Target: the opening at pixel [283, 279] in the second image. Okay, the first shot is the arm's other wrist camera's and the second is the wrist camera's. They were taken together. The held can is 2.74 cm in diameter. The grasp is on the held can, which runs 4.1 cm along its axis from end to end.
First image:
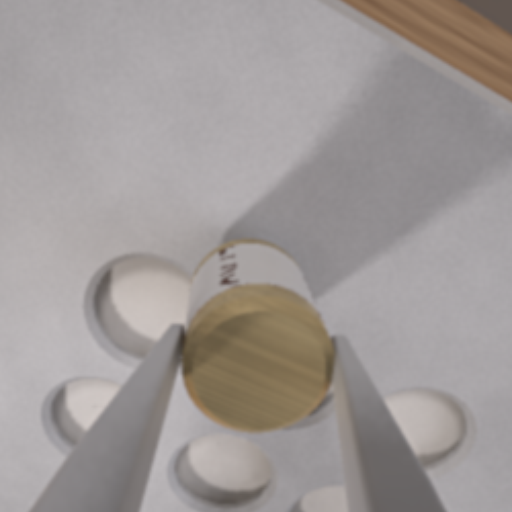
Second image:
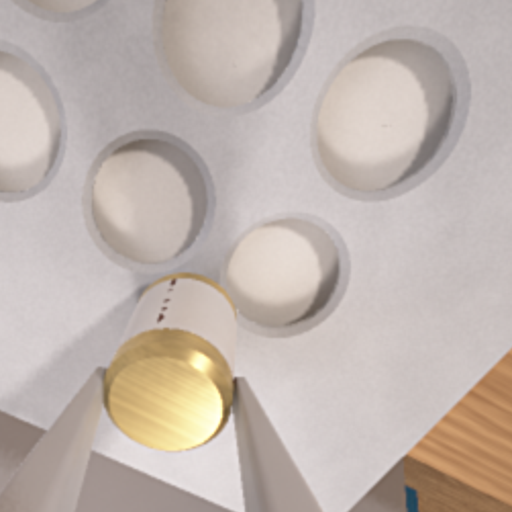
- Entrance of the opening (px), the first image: [148, 315]
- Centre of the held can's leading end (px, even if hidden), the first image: [247, 293]
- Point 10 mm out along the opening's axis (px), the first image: [140, 333]
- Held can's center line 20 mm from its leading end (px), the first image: [252, 325]
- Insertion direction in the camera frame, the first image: [0.08, -0.52, 0.85]
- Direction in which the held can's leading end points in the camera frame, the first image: [-0.02, -0.46, 0.89]
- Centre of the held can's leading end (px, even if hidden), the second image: [186, 318]
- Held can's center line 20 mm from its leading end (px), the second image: [177, 355]
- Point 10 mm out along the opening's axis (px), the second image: [290, 291]
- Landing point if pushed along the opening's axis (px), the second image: [186, 311]
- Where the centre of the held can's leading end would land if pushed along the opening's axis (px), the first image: [248, 283]
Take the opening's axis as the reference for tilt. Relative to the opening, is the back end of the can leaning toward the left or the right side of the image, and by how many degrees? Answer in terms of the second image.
Toward the left side, 6.7 degrees
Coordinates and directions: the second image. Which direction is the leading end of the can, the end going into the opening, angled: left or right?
right
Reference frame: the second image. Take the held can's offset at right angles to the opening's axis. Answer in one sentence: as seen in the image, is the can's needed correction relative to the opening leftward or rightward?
Its needed correction is rightward.
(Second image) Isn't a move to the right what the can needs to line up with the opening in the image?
Yes
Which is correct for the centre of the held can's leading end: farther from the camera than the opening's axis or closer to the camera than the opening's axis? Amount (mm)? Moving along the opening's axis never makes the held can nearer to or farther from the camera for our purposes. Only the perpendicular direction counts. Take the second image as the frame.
1.4 mm farther
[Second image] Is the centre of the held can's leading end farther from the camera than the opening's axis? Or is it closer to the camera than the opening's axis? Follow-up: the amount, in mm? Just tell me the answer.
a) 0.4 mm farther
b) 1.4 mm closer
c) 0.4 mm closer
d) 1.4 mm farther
d
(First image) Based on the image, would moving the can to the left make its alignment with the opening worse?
No
